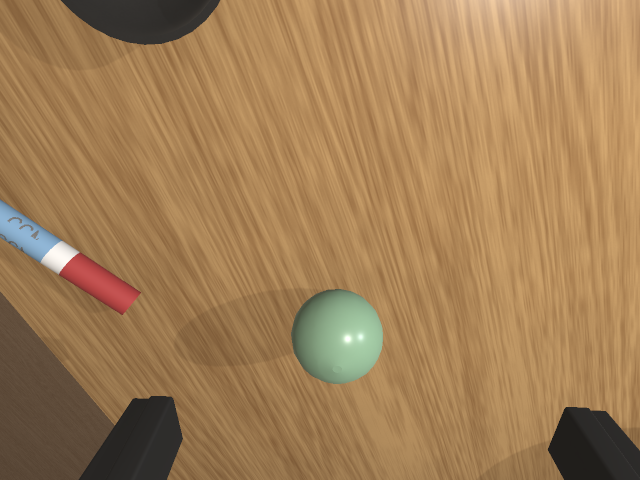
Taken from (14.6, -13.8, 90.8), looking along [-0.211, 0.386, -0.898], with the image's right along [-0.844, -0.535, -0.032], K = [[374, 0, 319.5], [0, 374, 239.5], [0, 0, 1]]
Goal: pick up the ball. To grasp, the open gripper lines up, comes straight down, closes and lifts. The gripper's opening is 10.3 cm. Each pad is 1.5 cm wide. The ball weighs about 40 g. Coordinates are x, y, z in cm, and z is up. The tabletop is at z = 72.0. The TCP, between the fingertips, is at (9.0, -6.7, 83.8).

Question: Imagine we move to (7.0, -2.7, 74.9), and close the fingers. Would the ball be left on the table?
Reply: No.
